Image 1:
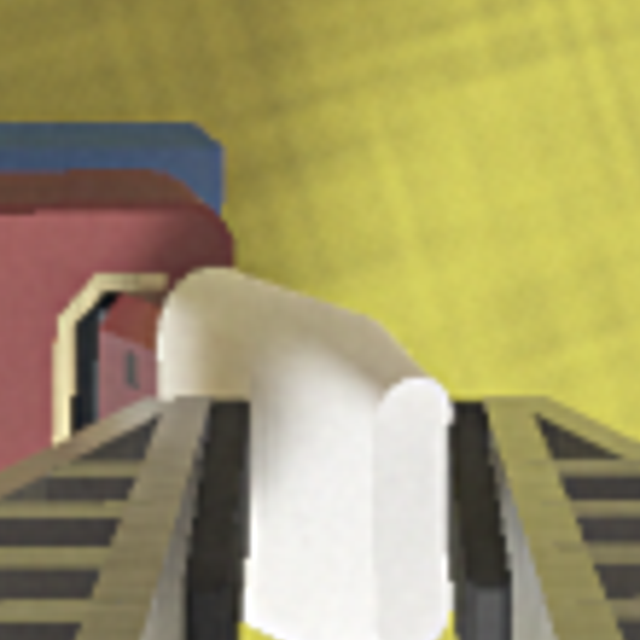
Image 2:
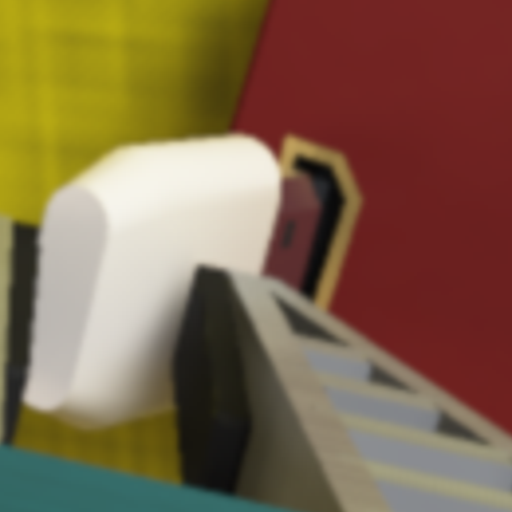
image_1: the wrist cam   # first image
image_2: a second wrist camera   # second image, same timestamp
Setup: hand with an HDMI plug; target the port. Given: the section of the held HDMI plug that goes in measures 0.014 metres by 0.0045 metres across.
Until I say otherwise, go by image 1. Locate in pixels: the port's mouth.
(108,399)

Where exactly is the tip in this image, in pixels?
(127,397)

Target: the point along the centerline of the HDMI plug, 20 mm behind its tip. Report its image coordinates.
(308,473)

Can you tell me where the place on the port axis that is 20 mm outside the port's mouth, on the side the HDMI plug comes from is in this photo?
(175,490)

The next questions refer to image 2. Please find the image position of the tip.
(283,256)

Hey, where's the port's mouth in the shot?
(299,247)

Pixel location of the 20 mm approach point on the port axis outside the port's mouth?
(247,305)

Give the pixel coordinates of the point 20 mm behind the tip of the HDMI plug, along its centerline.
(141,282)

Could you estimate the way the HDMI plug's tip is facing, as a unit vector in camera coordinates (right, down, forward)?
[0.58, 0.02, 0.81]

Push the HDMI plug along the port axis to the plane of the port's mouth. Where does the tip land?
(287,251)

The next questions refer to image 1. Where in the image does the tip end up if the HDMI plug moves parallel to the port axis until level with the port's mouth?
(121,389)

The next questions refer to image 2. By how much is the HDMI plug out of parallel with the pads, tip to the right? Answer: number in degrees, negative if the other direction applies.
36

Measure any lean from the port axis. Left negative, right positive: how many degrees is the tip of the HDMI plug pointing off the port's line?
20°

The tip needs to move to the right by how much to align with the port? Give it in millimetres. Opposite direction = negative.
0.9

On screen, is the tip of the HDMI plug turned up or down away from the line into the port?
down

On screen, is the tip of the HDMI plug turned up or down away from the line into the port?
down

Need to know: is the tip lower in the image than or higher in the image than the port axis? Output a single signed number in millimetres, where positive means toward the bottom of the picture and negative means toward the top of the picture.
0.4

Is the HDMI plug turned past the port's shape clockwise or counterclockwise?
counterclockwise

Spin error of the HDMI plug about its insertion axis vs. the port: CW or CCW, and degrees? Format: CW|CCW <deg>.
CCW 3
